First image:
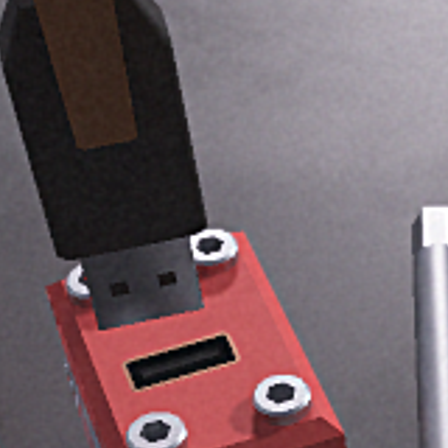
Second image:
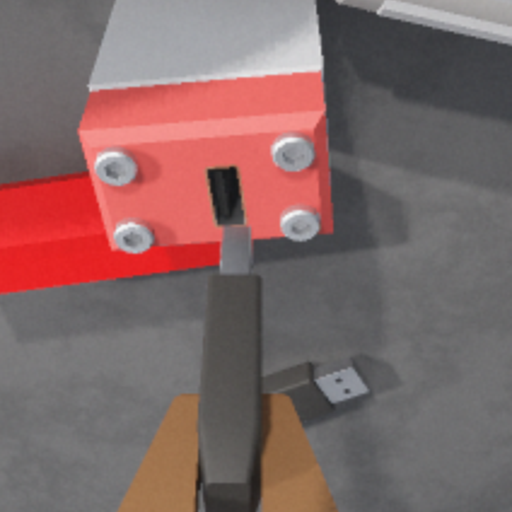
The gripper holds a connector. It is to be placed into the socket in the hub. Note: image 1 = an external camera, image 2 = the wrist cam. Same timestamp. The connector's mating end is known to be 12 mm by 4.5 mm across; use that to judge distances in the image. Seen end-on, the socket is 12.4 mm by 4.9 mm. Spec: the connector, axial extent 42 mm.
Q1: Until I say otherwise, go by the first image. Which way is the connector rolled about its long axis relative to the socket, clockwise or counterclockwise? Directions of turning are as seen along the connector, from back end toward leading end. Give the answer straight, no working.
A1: Clockwise
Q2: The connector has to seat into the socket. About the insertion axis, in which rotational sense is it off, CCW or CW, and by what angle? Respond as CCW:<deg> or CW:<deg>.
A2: CW:6
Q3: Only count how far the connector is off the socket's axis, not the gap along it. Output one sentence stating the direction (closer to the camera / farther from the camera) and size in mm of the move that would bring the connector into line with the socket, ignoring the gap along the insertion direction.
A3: Move it 2.1 mm farther from the camera.
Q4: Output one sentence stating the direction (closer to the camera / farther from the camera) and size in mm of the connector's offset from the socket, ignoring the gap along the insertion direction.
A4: The connector is 2.1 mm closer to the camera.
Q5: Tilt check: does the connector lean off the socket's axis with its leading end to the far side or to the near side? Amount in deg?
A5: 0°
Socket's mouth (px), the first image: (181, 361)
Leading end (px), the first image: (149, 308)
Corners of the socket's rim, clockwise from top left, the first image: (125, 363), (225, 334), (237, 360), (135, 390)
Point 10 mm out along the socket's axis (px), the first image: (166, 300)
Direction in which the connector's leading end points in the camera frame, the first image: [-0.01, 0.64, 0.77]
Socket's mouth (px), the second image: (226, 197)
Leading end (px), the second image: (237, 253)
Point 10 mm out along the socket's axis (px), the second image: (224, 238)
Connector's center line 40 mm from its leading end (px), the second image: (229, 492)
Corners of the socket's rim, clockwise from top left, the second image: (206, 168), (236, 166), (245, 224), (216, 226)
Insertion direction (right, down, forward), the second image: [0.00, -0.57, 0.82]
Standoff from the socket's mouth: 0.0111 m
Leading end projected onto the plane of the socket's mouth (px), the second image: (239, 207)
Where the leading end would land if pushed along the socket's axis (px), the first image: (166, 377)
